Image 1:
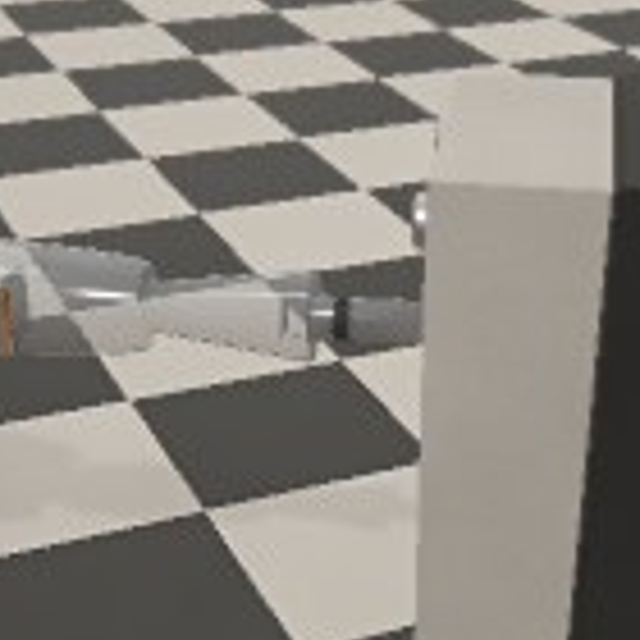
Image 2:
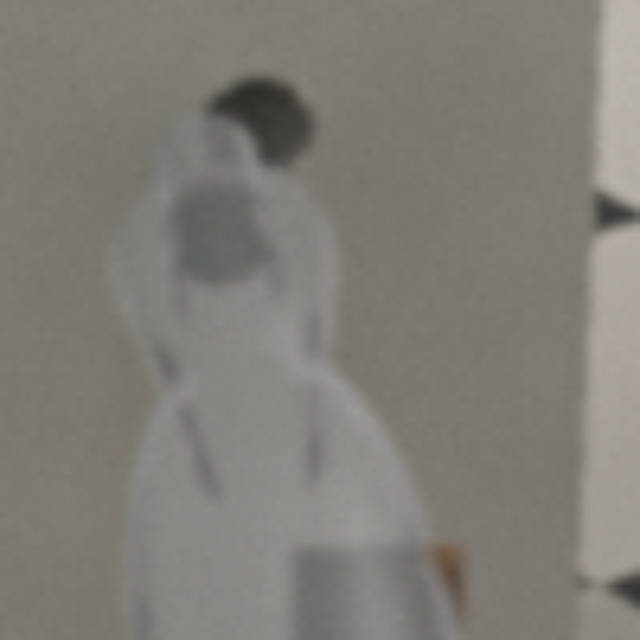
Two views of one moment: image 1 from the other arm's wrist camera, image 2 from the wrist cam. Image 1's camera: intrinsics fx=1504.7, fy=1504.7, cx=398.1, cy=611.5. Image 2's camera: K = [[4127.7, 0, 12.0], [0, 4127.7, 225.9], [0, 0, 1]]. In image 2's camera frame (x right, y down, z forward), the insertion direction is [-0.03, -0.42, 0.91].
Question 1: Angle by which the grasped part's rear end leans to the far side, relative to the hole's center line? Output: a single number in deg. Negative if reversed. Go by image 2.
0
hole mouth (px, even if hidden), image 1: x=436, y=331
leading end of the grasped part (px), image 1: x=419, y=323
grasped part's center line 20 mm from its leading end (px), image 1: x=217, y=310
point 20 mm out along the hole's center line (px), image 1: x=231, y=318
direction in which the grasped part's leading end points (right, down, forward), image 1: [0.99, 0.08, -0.08]
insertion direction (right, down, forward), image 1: [0.99, 0.08, -0.08]
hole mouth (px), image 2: x=257, y=130
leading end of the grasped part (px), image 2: x=204, y=157
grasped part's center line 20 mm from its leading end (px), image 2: x=243, y=370
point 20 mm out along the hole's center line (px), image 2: x=301, y=337
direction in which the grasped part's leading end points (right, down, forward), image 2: [-0.03, -0.42, 0.91]
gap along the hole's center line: 2 mm
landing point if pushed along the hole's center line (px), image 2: x=201, y=140
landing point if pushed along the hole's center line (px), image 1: x=438, y=324
